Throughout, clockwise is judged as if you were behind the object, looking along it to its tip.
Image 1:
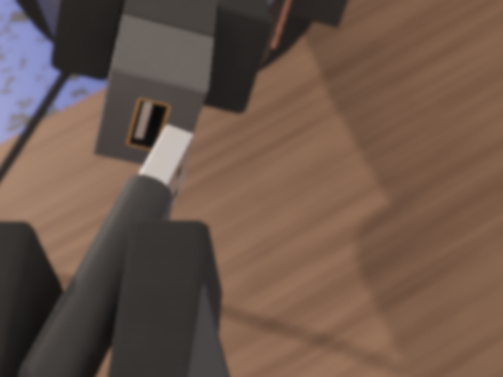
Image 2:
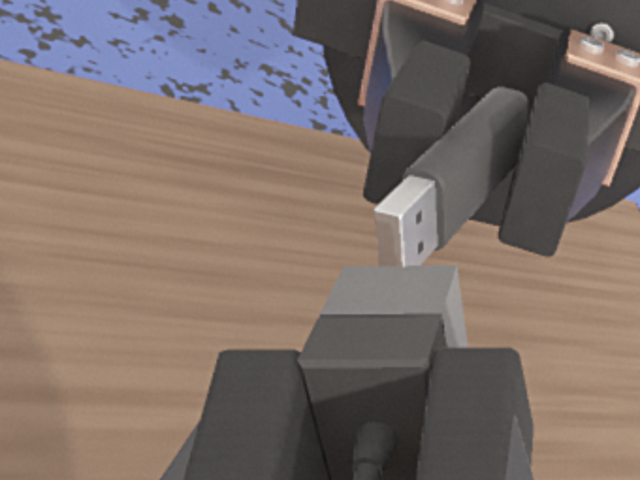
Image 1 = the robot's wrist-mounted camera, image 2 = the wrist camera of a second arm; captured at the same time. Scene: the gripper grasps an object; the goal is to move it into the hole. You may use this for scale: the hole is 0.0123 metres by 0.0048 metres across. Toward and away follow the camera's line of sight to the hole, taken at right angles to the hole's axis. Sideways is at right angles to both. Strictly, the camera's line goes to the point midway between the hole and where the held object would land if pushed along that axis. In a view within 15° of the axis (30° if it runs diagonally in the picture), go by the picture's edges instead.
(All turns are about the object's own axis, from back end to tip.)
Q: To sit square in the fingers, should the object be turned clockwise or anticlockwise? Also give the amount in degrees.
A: anticlockwise, 14.6 deg
